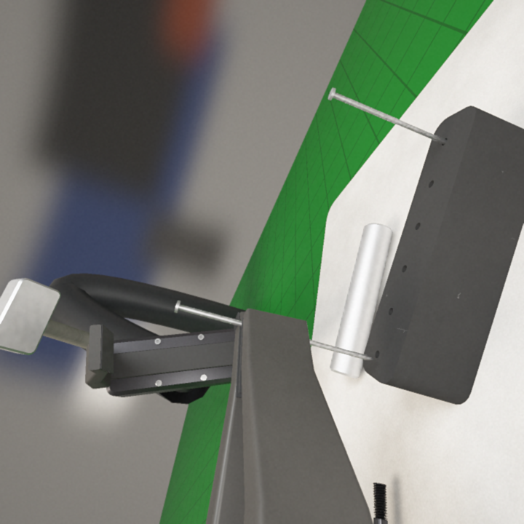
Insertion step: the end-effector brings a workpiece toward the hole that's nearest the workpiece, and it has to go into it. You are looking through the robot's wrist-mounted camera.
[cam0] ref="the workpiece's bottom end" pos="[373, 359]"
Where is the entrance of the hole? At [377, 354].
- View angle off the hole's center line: 60 degrees
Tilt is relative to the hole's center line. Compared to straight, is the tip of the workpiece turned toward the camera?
Yes
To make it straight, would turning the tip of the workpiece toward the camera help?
No
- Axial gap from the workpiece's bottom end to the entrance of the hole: 3.4 mm
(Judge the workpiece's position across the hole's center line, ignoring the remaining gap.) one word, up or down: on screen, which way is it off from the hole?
down
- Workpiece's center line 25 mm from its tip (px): [313, 343]
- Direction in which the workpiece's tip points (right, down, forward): [0.95, 0.28, 0.13]
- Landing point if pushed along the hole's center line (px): [381, 361]
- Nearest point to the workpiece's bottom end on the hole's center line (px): [369, 352]
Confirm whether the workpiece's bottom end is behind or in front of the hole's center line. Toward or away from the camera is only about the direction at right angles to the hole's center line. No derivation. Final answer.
In front
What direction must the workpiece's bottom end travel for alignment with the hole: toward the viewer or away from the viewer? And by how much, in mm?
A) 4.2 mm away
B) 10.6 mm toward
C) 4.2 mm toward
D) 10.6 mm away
A
